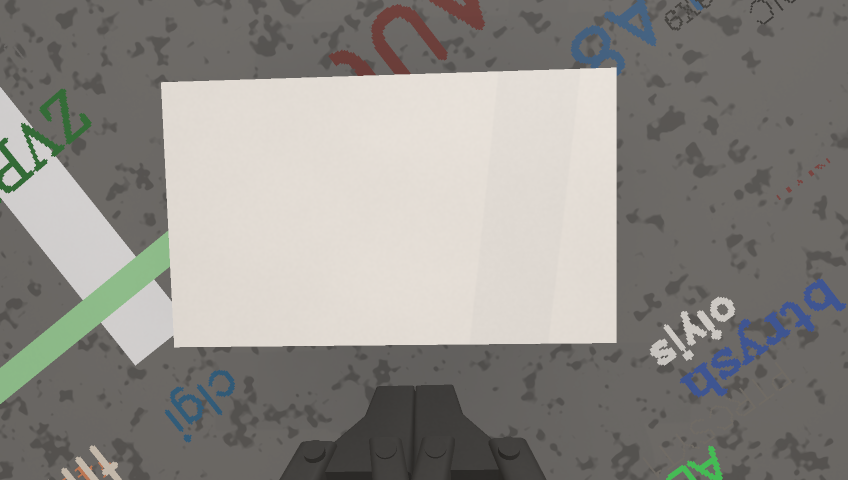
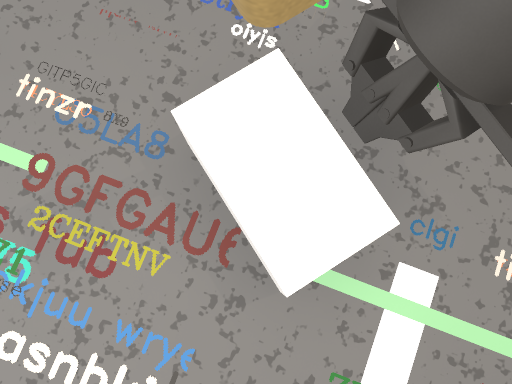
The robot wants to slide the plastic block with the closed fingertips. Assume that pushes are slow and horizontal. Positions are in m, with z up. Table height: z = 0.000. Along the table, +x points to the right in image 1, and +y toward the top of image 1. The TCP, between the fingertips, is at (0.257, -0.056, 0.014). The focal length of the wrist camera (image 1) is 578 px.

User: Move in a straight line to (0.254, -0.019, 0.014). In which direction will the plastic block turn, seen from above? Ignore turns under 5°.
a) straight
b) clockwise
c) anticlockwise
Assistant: a

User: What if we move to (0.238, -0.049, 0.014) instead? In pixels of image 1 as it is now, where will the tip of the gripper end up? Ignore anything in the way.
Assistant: (338, 382)
